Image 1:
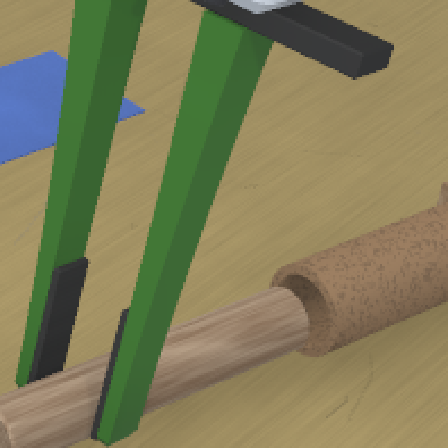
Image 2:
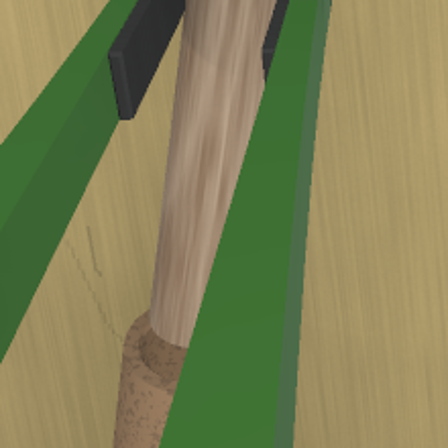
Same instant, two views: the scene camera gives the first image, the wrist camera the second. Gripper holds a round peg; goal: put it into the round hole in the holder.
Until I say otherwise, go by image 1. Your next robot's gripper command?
It's lined up and straight, so slide it straight in.
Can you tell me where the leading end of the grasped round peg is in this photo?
(287, 317)
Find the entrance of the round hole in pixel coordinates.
(302, 310)
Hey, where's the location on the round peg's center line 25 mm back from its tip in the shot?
(221, 344)
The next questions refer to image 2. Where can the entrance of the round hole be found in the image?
(194, 342)
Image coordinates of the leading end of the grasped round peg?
(197, 318)
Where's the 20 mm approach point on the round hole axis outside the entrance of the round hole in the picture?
(204, 257)
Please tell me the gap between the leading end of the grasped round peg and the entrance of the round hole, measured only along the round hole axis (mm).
5.7 mm
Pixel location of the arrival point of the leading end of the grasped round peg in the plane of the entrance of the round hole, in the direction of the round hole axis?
(194, 342)
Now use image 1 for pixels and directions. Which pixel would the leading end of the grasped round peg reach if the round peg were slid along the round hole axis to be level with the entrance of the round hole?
(302, 311)
